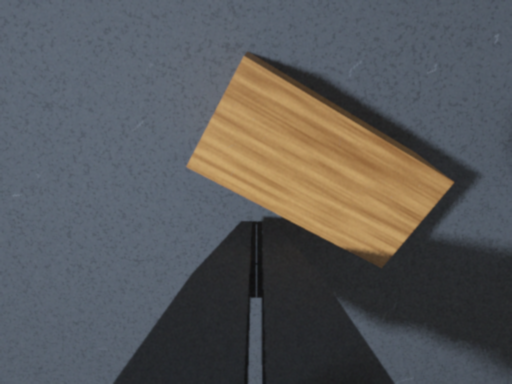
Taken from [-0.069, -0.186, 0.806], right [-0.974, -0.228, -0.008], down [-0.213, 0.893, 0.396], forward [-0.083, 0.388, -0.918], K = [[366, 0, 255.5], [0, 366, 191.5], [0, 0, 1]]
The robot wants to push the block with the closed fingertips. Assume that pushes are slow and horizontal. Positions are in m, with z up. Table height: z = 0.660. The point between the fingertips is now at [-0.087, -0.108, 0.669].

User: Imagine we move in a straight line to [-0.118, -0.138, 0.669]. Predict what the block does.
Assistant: It slides, and turns counterclockwise by about 30° (seen from above).
